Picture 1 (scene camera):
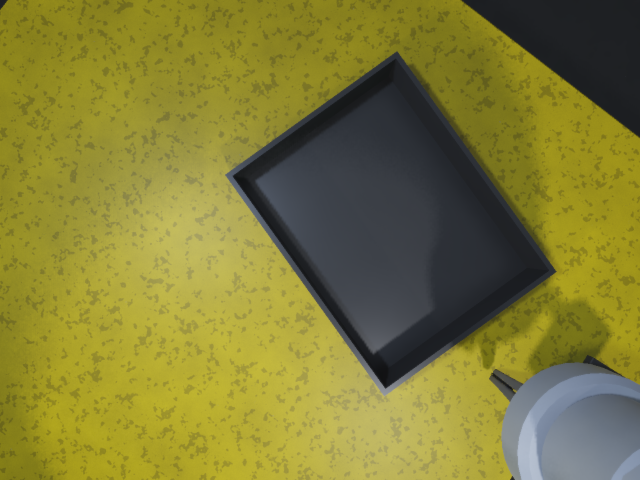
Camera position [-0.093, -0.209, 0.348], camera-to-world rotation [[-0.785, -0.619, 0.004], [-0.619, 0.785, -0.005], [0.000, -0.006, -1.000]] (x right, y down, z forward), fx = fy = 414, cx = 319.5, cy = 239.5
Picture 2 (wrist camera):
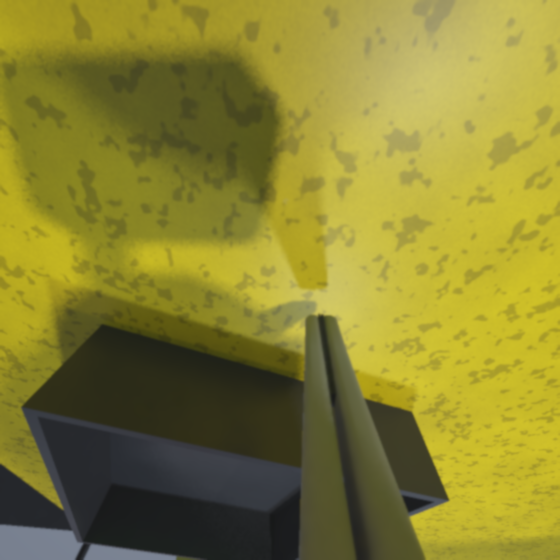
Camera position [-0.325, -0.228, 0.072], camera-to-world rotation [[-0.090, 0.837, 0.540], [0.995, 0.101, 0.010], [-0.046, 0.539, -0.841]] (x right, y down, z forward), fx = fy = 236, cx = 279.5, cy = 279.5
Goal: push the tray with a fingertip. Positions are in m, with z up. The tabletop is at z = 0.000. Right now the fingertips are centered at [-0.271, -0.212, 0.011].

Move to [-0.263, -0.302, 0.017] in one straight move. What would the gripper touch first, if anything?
Nothing

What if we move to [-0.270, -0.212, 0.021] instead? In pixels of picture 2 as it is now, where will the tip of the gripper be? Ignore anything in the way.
[323, 343]

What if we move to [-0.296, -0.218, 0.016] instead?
[315, 259]
